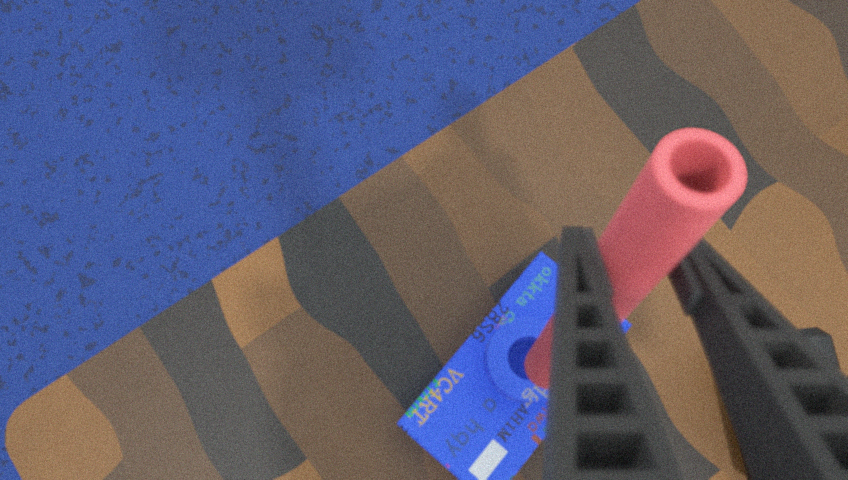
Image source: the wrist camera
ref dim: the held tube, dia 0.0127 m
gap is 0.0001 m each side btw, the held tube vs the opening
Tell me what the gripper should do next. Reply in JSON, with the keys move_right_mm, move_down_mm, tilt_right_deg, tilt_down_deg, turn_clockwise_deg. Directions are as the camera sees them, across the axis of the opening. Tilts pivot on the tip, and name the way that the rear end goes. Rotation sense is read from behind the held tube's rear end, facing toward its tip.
{"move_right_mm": -2.4, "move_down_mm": -3.7, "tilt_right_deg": 0, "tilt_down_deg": 9, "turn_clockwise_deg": 0}
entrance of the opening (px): (529,358)
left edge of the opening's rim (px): (507,358)
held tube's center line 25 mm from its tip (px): (567,340)
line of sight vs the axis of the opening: 12 degrees
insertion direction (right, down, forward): [-0.02, 0.26, 0.97]
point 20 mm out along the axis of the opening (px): (542,350)
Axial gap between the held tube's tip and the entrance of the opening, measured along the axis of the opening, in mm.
Hard to tell from nearly end-on: about 0 to 21 mm. A side view would help.
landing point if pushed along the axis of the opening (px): (538,370)
